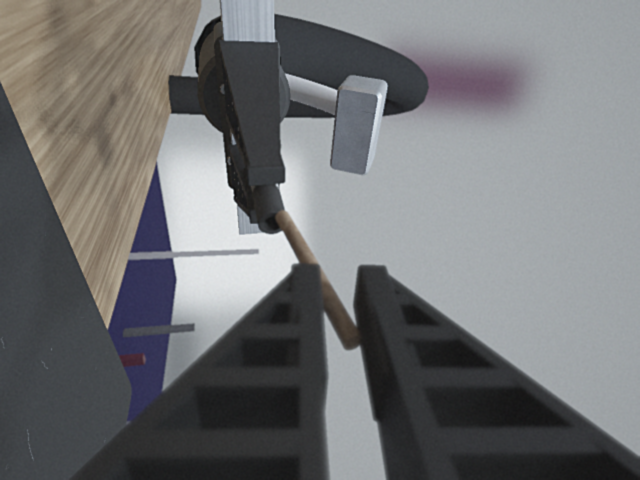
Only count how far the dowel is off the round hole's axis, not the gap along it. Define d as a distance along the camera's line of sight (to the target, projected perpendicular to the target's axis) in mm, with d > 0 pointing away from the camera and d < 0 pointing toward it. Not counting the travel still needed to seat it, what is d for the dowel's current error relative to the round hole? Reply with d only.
-2

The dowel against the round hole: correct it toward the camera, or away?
away

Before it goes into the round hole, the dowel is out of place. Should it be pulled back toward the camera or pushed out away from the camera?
Pushed out

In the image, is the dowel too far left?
No

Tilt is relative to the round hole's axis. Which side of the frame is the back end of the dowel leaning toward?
Right
